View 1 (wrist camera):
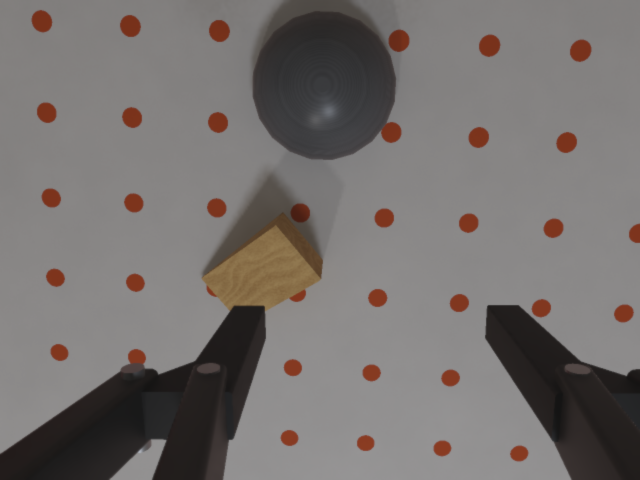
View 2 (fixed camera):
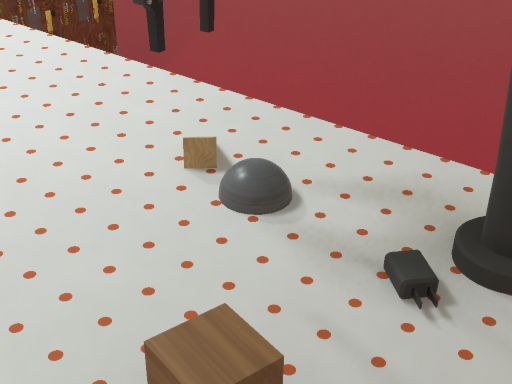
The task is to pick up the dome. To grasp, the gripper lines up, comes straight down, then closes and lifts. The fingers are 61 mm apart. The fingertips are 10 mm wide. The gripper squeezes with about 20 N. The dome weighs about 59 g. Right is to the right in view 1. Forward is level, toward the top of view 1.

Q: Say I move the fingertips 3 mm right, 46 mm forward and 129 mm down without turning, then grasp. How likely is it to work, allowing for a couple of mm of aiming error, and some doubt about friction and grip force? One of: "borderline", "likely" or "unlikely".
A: unlikely

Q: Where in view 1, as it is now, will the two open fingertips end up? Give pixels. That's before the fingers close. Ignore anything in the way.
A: (302, 136) and (428, 135)
